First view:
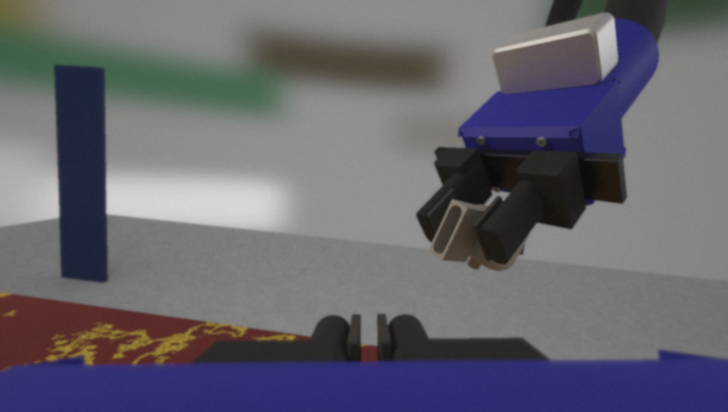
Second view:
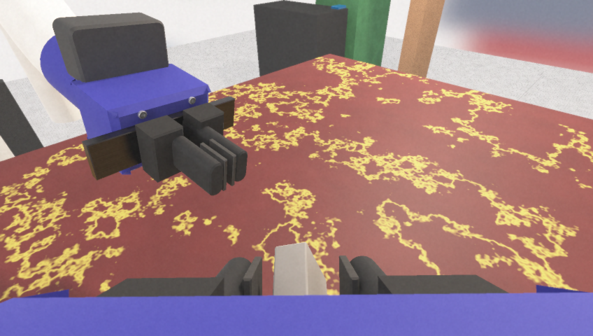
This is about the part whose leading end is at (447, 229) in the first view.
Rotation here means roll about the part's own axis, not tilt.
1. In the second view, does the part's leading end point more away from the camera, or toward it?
Away
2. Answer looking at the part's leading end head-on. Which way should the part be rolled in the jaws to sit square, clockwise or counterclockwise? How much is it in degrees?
Counterclockwise, 15°
